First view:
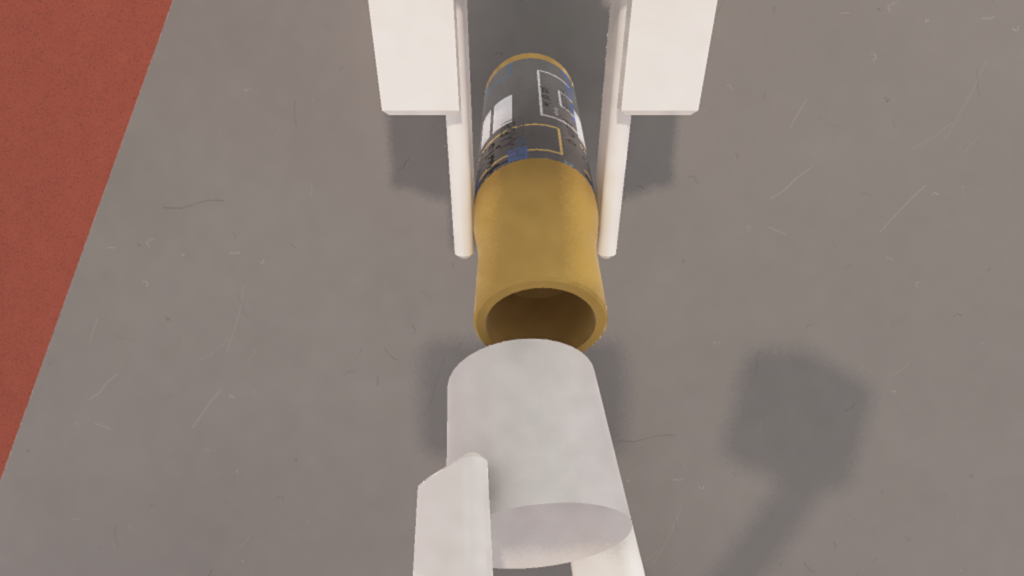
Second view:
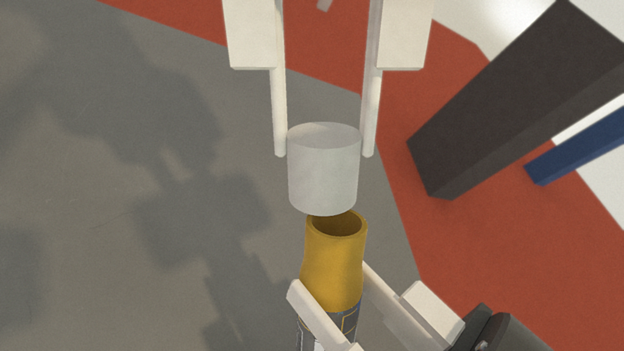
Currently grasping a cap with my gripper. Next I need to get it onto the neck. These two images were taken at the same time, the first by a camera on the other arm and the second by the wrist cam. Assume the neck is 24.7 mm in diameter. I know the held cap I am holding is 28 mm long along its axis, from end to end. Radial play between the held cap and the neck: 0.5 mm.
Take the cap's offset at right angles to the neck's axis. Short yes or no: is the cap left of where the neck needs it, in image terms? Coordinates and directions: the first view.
Yes
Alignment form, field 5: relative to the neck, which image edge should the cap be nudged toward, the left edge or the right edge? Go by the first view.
Right edge
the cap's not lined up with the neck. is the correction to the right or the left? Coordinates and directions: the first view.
to the right
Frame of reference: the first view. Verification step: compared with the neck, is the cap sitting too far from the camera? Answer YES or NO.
YES
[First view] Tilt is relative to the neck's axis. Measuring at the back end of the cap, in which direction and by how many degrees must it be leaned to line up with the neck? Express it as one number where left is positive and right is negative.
+5°
